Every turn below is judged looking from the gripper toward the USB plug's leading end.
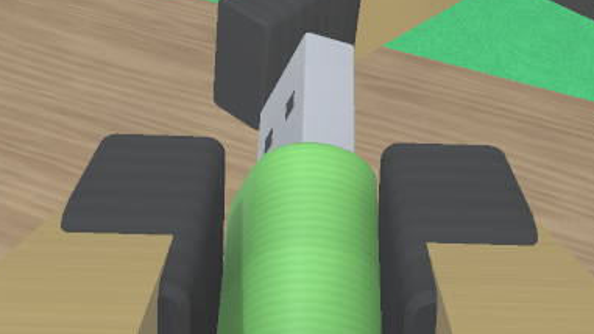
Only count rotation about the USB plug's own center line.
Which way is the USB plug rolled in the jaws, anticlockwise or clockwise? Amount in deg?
Clockwise, 19.7°
